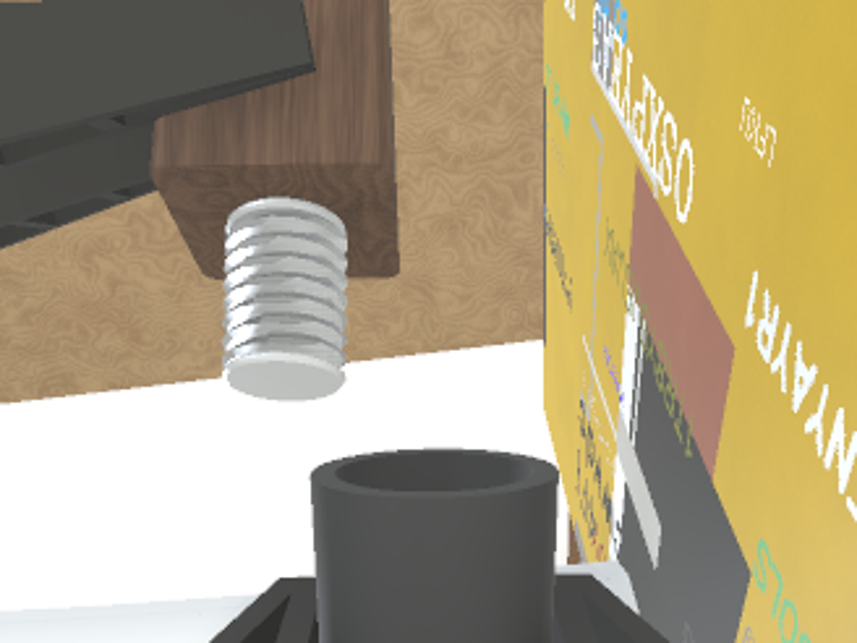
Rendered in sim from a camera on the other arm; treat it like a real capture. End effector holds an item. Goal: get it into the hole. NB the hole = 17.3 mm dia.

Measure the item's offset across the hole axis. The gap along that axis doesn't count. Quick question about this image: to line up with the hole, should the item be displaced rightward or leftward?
It should be displaced rightward.
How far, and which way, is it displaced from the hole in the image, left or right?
15.0 mm left
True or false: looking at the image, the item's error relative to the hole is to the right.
False
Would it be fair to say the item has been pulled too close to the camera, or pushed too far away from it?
pushed
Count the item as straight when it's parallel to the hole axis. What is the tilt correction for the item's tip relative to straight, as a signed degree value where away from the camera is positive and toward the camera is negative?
+25.7°
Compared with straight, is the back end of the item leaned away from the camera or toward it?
Away from the camera
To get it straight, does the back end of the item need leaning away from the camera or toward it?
Toward the camera
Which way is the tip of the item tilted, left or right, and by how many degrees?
Left, 3.0 degrees
